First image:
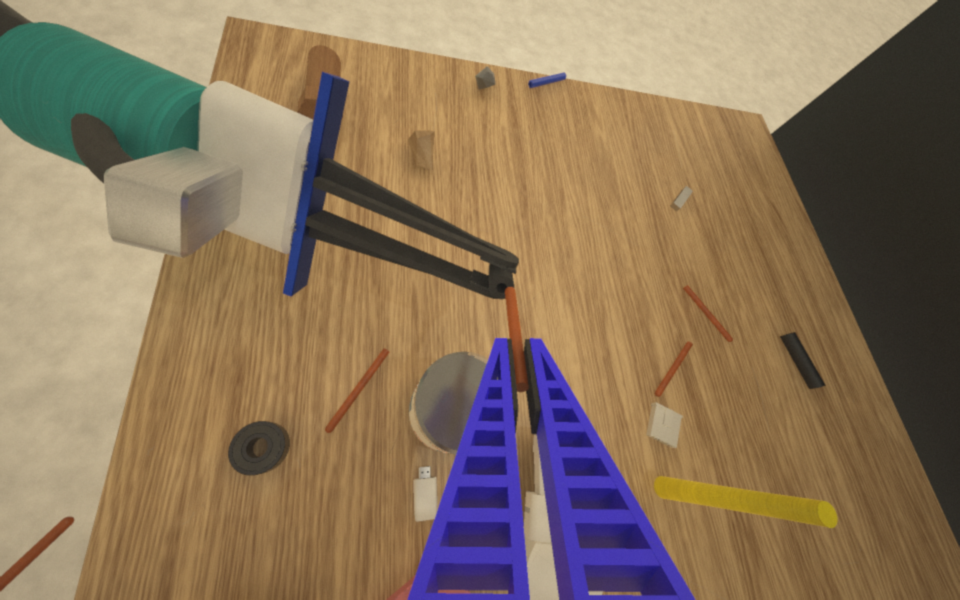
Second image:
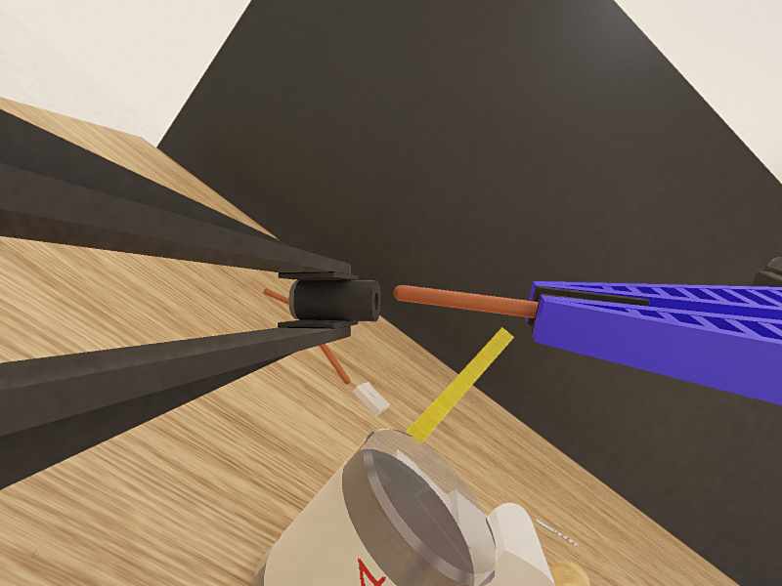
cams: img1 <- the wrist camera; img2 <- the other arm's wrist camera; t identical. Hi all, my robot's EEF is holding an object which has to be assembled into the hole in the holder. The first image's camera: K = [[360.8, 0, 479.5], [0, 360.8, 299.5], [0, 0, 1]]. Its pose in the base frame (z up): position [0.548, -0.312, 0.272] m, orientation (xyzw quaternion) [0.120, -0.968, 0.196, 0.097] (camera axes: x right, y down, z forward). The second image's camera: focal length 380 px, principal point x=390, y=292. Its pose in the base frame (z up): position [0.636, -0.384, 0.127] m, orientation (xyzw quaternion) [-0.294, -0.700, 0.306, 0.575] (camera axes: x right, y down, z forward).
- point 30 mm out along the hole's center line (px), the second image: x=468, y=302
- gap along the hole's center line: 0.005 m
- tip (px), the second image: x=393, y=291
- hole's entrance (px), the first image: x=501, y=287
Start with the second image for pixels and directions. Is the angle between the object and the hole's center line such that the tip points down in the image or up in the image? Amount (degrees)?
up, 6°
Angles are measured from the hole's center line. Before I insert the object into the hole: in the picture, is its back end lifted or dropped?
Dropped
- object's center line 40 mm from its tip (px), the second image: x=514, y=307
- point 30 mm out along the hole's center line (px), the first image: x=504, y=316
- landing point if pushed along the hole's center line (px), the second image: x=378, y=291
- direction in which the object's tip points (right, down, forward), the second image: [-0.98, -0.13, 0.12]
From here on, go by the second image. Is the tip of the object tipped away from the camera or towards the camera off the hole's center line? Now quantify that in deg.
towards, 3°
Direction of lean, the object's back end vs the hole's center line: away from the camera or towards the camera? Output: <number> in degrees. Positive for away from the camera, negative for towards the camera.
3
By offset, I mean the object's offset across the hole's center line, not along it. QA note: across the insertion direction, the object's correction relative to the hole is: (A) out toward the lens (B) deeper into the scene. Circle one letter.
A
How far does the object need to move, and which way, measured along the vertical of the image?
3 mm toward the bottom
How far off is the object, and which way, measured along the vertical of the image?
3 mm toward the top
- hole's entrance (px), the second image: x=376, y=301
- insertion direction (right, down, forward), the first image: [0.02, -0.46, 0.89]
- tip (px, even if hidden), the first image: x=509, y=289
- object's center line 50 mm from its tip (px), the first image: x=517, y=357
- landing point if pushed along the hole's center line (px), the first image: x=509, y=284
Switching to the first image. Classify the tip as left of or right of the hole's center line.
right
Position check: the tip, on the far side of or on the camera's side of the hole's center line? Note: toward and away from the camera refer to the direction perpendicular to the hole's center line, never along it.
camera's side
